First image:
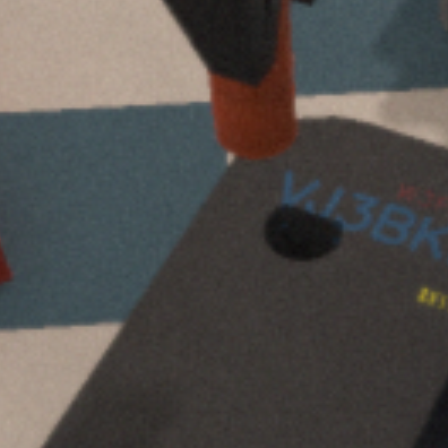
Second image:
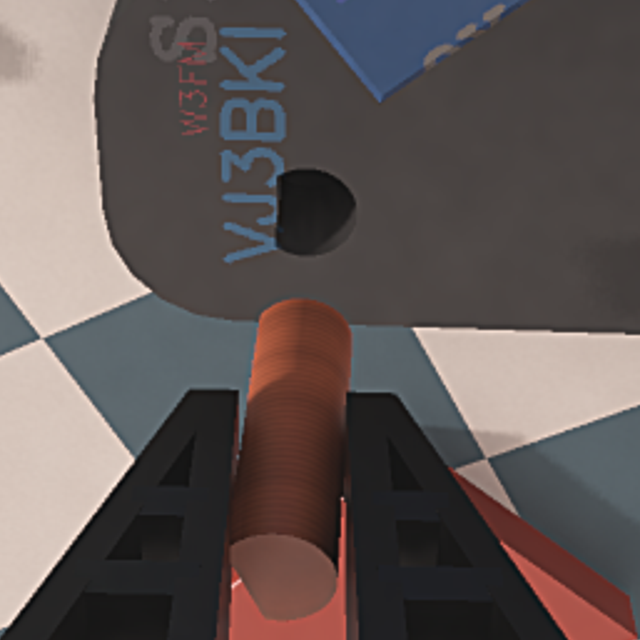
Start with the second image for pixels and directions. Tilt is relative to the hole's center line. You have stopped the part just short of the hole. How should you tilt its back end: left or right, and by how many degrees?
Right, 2°
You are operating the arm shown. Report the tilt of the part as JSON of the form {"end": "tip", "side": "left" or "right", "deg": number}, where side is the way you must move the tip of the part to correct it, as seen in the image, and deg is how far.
{"end": "tip", "side": "left", "deg": 2}
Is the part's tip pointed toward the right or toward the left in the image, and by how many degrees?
Toward the right, 2°
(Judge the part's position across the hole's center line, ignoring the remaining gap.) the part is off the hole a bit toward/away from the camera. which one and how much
away, 4.3 mm
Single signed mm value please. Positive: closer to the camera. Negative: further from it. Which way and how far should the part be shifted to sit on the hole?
4.3
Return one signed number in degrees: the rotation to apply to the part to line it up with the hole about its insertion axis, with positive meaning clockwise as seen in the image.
24
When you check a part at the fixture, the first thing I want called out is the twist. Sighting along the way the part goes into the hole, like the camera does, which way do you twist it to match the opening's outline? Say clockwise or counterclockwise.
clockwise
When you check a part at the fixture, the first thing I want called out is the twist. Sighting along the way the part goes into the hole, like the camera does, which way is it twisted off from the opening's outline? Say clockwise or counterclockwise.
counterclockwise
